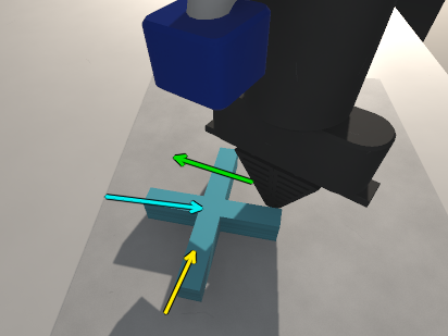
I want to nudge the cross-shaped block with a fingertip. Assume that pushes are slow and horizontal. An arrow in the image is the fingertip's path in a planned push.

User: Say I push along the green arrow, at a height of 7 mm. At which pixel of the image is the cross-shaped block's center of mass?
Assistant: [212, 213]

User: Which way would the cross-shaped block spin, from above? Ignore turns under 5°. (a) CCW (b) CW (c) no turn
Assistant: a
